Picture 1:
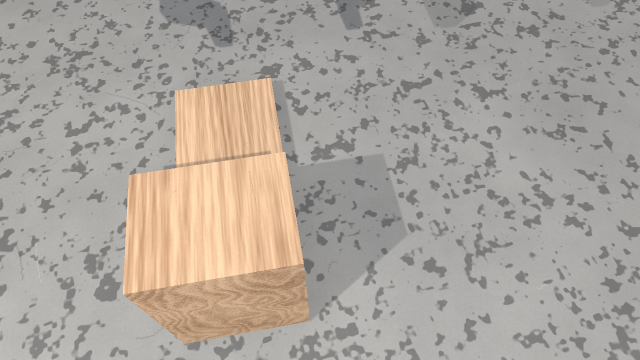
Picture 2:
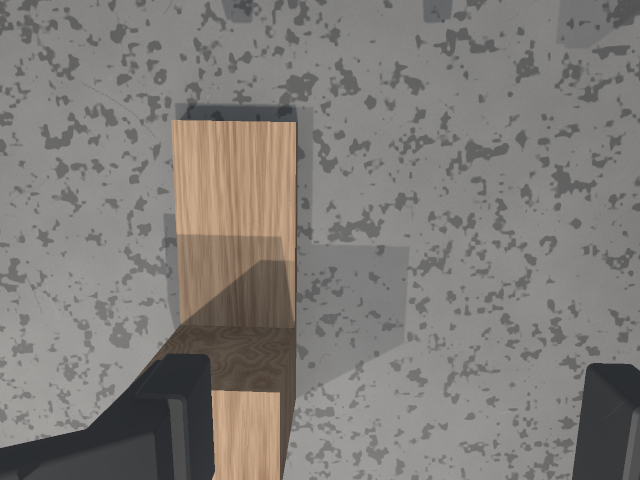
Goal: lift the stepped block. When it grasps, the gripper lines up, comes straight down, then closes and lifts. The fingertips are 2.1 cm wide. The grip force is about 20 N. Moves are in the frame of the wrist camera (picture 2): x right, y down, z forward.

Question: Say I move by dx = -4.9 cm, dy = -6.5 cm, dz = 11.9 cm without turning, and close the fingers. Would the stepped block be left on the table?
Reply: No
